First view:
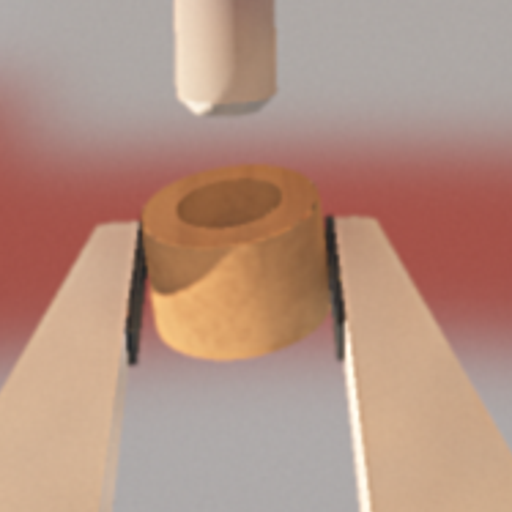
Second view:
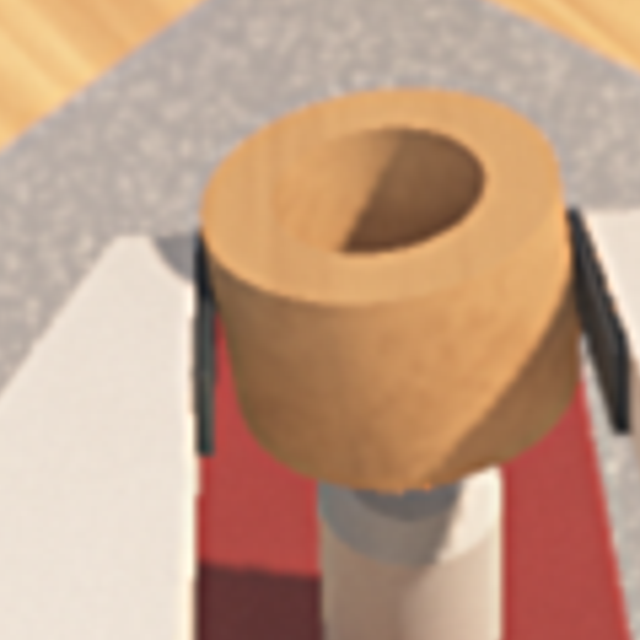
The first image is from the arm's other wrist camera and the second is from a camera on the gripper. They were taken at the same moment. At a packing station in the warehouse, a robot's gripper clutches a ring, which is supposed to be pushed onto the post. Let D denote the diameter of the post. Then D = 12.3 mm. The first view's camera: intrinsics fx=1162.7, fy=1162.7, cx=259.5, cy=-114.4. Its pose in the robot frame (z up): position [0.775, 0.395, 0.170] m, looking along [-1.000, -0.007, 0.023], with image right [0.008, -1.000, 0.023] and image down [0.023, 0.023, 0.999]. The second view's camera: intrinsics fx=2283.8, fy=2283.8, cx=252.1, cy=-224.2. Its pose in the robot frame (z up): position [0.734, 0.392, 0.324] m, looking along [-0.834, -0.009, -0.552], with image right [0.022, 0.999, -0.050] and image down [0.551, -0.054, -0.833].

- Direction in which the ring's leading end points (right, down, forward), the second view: [0.16, 0.90, 0.41]
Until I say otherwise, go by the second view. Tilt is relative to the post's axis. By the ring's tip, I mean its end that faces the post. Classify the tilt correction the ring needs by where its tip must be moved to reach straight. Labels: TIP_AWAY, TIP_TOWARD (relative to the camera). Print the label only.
TIP_AWAY
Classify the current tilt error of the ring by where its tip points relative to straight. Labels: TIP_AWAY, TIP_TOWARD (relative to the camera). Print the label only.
TIP_TOWARD
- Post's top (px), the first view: (227, 109)
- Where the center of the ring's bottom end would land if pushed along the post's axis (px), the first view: (227, 111)
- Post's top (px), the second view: (408, 469)
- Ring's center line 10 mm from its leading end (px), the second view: (387, 242)
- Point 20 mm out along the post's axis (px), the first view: (231, 270)
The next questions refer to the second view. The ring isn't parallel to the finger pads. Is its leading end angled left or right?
Right
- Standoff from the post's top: 11.1 mm
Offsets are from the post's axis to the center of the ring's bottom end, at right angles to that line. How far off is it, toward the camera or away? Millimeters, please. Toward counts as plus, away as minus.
+1.5 mm
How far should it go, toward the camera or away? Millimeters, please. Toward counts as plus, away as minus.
-1.5 mm
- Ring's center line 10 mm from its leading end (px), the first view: (240, 277)
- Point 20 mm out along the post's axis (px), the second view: (404, 254)
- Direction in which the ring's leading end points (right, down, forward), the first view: [-0.13, -0.98, -0.18]
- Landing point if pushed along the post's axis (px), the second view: (410, 487)
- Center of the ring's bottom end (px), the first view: (229, 202)
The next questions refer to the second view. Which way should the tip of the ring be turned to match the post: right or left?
Left
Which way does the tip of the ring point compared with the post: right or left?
Right
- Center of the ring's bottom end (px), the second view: (408, 371)
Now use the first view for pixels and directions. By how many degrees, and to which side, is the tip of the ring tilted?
6° to the left
